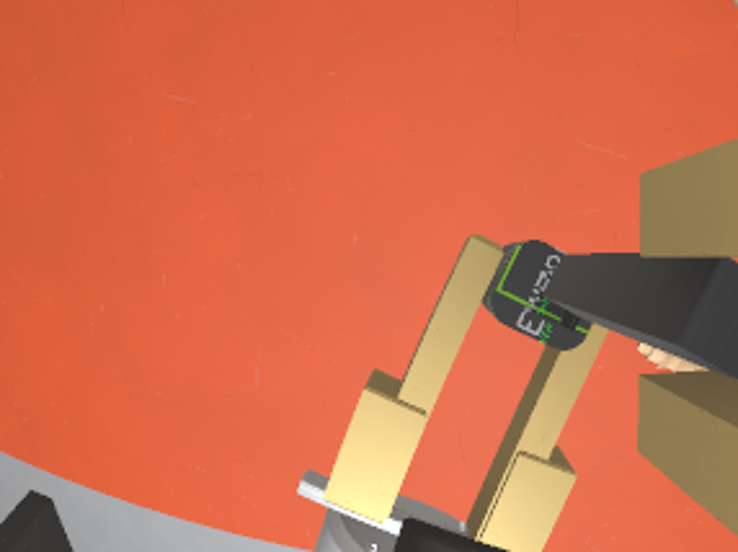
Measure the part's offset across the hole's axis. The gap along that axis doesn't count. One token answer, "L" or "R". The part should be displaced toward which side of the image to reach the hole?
L
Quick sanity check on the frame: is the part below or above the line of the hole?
Above
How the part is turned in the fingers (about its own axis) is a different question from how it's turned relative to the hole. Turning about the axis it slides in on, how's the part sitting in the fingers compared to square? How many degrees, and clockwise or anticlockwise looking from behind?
29 degrees clockwise
